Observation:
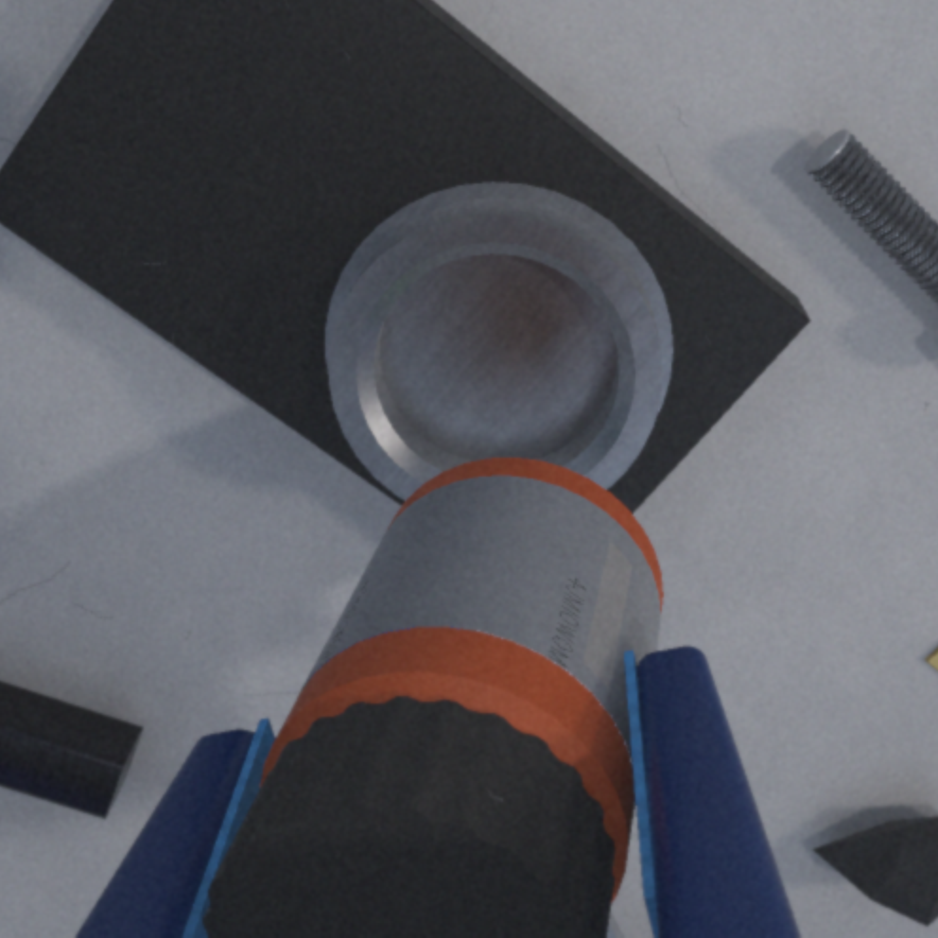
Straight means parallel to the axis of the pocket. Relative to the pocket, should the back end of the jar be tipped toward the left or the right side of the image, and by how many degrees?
Toward the right side, 8 degrees
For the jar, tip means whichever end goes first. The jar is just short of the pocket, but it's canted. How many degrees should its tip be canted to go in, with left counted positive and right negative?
+8°
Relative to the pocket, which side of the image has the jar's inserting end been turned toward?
Right
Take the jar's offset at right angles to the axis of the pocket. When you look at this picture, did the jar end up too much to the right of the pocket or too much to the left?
right
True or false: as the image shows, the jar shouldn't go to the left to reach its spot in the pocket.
False
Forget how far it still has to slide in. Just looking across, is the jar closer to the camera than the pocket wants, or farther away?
farther away
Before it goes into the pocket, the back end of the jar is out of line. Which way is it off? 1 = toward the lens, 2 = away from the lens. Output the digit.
2
